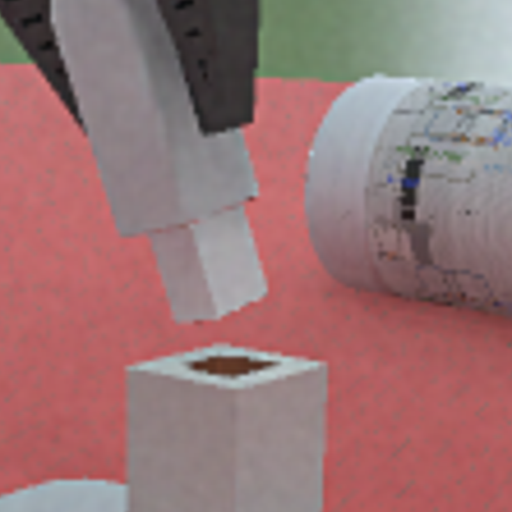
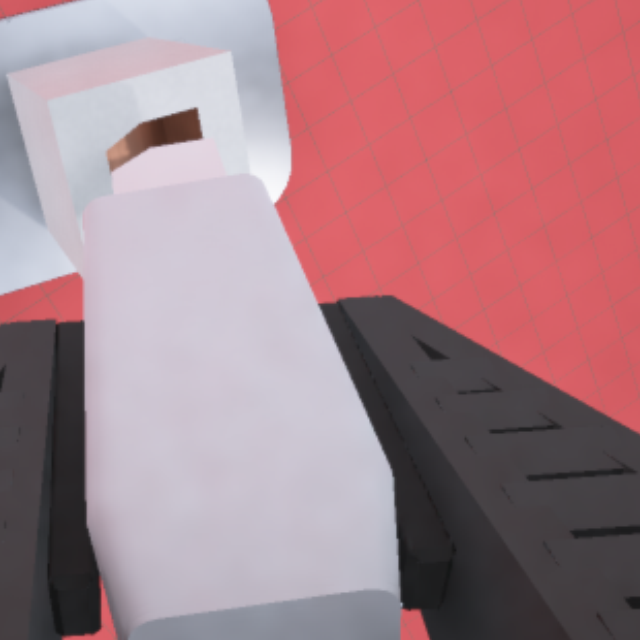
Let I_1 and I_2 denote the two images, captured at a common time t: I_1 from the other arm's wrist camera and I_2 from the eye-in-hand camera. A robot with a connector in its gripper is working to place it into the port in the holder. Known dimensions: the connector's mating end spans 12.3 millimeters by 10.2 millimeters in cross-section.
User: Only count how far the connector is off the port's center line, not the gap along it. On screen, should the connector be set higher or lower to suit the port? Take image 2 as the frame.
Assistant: higher

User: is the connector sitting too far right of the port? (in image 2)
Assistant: no

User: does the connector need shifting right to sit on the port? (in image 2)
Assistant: yes

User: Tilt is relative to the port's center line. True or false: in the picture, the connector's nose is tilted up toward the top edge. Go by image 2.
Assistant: True

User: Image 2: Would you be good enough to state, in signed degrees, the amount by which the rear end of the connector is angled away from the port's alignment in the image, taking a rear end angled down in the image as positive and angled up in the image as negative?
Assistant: +13°

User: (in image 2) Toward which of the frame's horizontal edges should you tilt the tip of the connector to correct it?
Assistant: Toward the bottom edge

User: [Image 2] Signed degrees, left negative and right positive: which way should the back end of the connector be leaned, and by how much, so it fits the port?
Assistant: +12°

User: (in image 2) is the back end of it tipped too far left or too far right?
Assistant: left

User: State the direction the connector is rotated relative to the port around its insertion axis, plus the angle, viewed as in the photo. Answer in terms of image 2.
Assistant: clockwise, 2°

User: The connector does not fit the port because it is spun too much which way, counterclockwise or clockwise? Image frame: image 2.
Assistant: clockwise

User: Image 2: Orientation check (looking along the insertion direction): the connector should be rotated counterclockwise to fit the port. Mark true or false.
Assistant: True
